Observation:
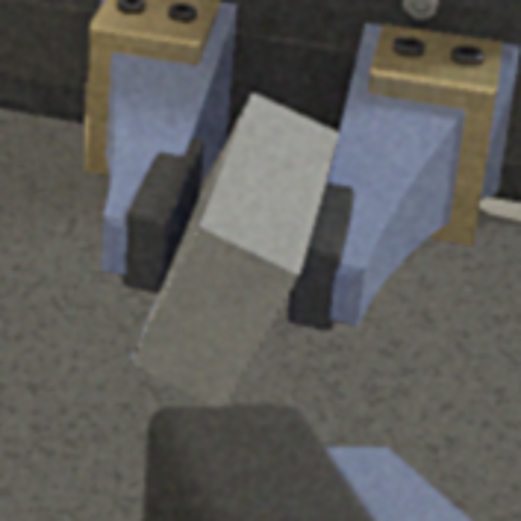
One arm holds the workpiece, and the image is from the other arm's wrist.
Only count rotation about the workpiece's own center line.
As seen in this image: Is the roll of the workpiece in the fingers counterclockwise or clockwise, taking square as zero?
Clockwise
